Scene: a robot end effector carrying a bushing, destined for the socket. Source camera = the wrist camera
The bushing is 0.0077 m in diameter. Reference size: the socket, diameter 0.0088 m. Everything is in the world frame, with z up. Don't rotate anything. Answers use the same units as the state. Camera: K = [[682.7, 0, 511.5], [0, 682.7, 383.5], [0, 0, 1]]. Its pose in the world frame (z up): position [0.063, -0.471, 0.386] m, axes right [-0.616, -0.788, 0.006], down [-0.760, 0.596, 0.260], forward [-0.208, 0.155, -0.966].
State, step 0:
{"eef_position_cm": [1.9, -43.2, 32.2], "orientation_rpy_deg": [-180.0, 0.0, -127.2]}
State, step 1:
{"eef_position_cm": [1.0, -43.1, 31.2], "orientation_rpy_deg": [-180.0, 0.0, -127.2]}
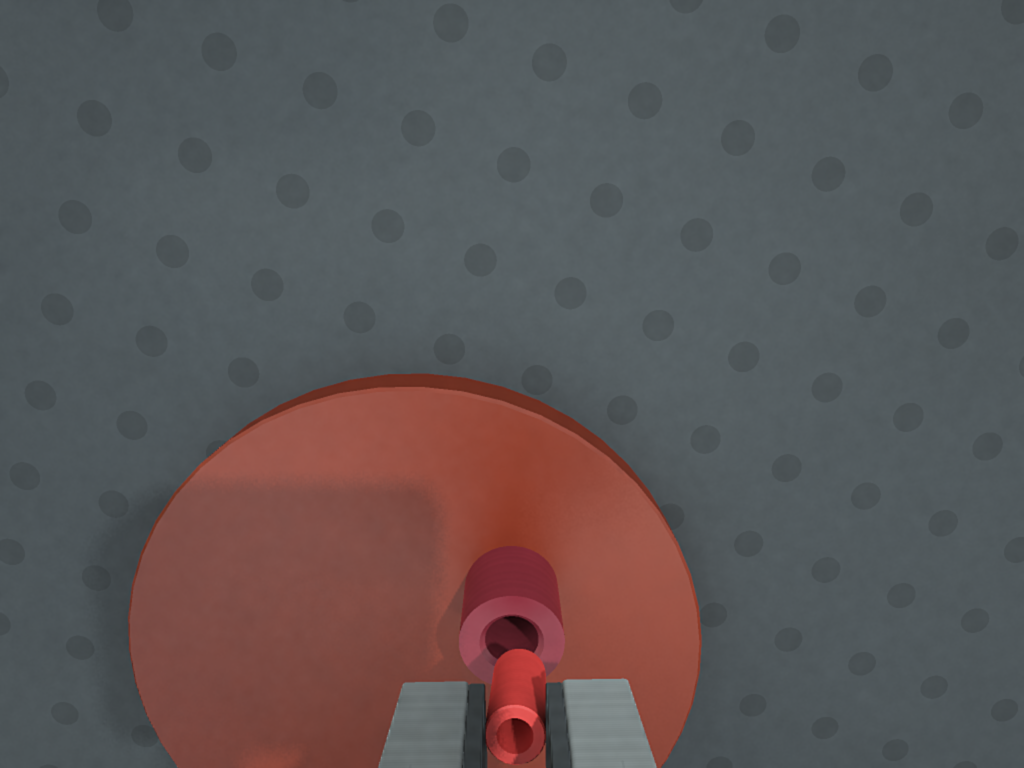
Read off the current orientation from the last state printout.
[-180.0, 0.0, -127.2]
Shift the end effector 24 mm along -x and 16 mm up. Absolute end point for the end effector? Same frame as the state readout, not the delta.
[-1.4, -43.1, 32.8]
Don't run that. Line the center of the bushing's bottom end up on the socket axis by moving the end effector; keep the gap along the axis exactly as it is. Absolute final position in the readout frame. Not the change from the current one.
[0.9, -42.9, 31.2]
